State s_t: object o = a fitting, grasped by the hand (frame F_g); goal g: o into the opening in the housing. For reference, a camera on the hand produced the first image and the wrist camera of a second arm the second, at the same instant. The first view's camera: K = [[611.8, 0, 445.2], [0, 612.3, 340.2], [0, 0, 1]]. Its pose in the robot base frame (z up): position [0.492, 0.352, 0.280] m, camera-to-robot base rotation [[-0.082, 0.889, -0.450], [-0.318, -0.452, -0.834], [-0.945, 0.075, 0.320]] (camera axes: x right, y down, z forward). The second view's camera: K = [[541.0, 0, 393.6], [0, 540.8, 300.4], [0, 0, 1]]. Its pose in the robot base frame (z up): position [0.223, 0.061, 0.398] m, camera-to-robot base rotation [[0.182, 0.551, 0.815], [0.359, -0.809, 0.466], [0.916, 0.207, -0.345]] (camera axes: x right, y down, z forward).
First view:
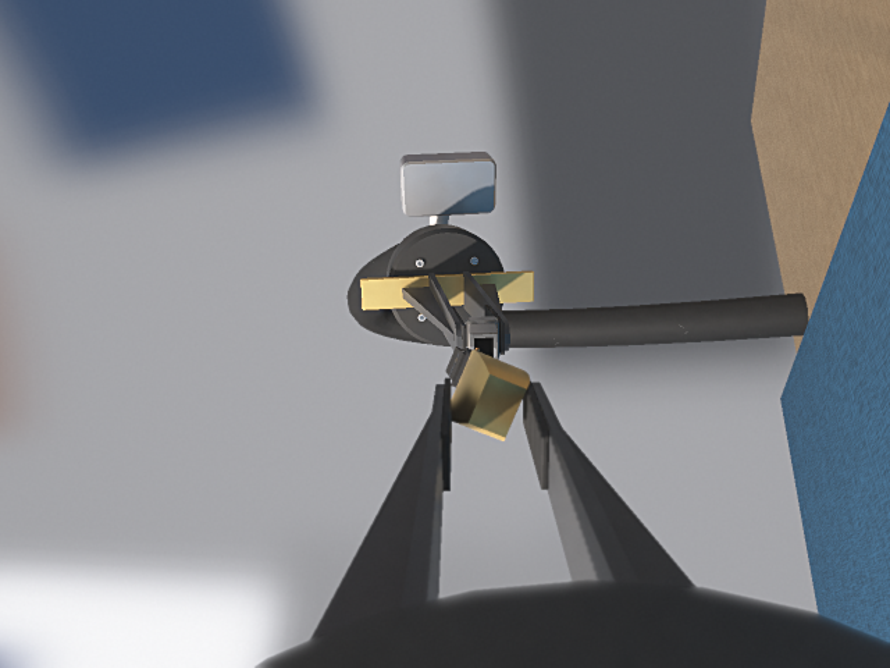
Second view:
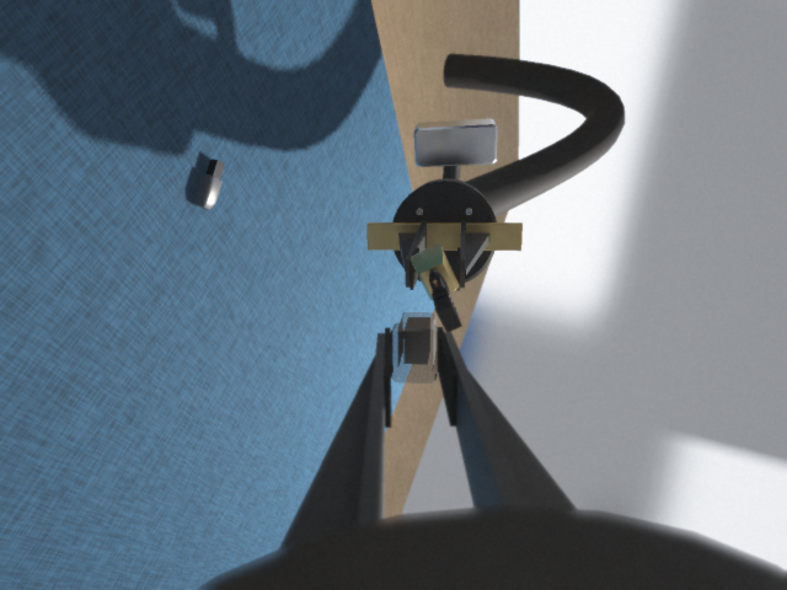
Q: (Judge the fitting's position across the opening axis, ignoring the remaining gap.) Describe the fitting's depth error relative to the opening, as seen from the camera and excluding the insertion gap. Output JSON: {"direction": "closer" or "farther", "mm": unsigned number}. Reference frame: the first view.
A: {"direction": "closer", "mm": 1.1}
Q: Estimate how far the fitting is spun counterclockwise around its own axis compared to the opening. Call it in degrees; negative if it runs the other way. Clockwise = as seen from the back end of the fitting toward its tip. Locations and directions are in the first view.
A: -25
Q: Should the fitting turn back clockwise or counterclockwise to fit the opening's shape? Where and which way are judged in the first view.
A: counterclockwise
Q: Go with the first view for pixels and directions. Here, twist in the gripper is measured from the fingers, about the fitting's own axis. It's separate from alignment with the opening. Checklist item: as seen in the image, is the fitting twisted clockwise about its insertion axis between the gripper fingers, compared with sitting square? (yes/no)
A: Yes
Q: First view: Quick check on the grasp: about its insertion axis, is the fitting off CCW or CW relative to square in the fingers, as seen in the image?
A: CW
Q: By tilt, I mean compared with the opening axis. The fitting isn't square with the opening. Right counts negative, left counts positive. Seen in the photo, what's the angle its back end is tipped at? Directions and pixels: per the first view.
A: -9°
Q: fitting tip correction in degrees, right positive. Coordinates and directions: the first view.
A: 9
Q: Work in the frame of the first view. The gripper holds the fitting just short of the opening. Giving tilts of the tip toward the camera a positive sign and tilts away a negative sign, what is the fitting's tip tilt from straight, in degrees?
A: -6°
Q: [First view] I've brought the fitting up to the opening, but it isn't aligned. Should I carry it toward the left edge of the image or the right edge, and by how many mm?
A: The right edge, 10.1 mm
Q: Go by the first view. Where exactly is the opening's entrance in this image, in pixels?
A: (484, 351)
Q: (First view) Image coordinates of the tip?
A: (458, 361)
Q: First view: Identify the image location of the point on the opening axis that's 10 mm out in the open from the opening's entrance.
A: (485, 358)
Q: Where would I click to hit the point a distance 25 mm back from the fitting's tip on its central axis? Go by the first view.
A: (469, 373)
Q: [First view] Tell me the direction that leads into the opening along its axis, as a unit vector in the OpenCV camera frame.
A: [0.02, -0.25, 0.97]
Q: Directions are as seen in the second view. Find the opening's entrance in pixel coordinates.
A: (419, 332)
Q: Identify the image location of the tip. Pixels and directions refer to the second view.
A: (449, 319)
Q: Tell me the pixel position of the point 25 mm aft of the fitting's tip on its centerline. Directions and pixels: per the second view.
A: (442, 295)
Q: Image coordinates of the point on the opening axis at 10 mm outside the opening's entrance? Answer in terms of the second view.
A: (421, 324)
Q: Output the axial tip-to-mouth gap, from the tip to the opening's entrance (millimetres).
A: 14.7
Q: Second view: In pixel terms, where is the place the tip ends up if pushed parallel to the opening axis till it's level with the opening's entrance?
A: (448, 331)
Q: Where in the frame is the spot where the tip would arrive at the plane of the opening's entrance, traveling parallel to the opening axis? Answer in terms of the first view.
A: (458, 351)
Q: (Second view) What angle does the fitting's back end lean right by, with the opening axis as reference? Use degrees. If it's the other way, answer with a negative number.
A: -9
